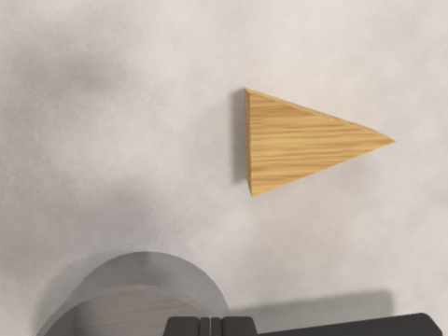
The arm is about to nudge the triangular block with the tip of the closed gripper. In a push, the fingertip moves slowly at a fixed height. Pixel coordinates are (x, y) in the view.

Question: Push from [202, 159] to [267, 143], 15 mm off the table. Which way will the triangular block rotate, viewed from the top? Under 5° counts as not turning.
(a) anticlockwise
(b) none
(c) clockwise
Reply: b
